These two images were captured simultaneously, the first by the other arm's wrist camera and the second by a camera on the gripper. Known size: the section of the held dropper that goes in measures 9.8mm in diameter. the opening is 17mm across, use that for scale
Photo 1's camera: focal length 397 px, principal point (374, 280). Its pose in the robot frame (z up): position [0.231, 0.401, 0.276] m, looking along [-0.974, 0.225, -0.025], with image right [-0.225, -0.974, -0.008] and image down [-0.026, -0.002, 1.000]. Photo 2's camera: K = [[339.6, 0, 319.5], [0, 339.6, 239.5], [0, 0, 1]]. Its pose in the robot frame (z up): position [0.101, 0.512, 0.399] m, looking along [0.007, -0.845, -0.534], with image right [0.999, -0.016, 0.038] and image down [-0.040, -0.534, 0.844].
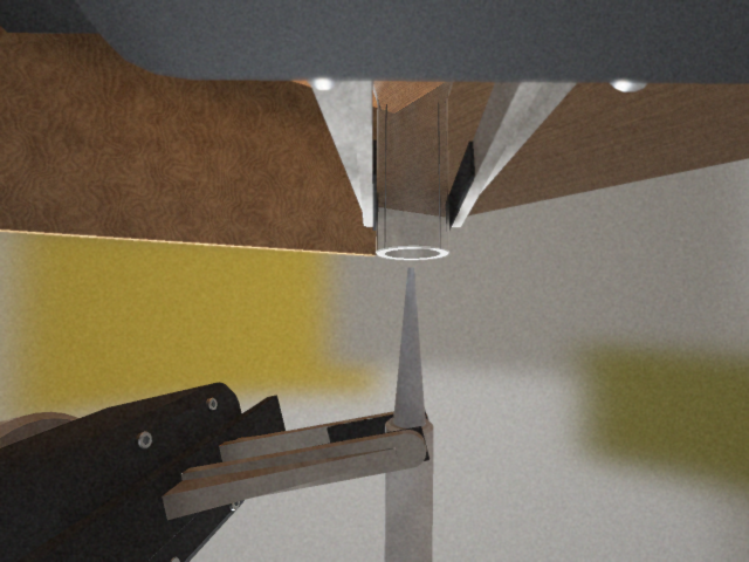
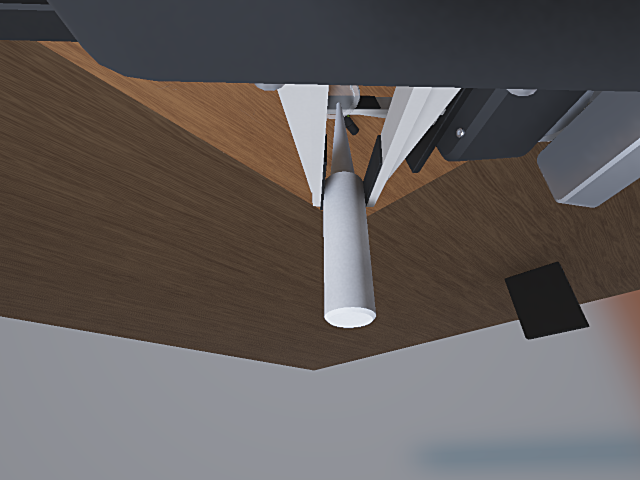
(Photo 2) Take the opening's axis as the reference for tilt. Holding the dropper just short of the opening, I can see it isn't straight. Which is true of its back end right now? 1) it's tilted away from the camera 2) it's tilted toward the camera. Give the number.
2

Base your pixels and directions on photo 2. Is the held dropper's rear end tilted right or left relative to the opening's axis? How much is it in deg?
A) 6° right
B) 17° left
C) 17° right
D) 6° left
D

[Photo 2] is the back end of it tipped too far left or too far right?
left

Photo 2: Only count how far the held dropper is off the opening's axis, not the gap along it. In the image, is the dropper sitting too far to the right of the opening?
Yes

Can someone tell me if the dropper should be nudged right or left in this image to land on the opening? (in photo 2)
It should be nudged left.

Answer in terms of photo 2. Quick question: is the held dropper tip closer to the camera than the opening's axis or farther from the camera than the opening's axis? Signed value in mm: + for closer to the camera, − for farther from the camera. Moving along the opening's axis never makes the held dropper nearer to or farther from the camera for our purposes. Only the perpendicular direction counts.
0

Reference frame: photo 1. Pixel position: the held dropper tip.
(411, 267)

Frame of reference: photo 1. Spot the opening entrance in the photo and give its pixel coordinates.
(412, 254)

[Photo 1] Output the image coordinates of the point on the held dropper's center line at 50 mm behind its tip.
(409, 433)

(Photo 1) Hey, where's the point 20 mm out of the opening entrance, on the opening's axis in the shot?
(412, 320)

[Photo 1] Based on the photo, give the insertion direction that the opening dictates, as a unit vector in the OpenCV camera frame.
[0.01, -0.99, 0.11]

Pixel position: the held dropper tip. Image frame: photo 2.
(338, 104)

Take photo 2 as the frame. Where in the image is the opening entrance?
(335, 99)

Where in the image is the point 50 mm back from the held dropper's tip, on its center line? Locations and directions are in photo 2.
(343, 191)

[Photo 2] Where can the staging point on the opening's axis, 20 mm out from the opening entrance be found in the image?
(342, 129)

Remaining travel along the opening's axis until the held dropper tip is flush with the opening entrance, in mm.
4 mm

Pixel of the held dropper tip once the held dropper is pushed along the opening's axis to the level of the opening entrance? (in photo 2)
(337, 98)

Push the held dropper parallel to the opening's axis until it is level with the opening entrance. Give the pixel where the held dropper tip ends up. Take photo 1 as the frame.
(411, 253)
